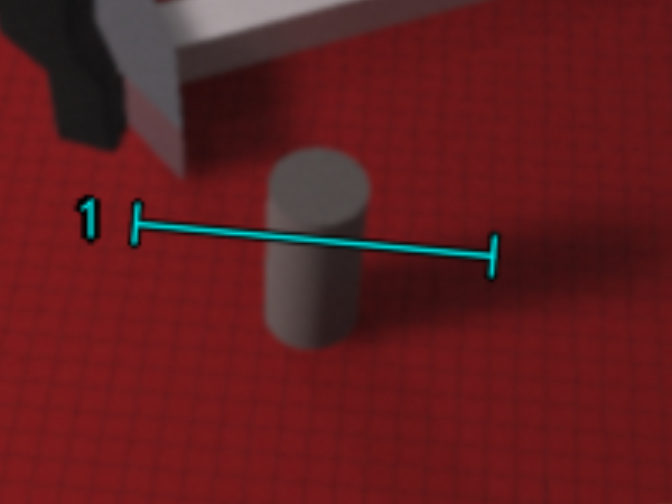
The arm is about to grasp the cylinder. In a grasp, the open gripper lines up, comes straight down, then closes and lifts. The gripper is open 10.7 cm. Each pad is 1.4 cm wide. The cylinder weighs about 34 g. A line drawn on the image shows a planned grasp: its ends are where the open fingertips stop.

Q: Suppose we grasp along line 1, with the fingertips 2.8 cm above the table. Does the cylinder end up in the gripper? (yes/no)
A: yes
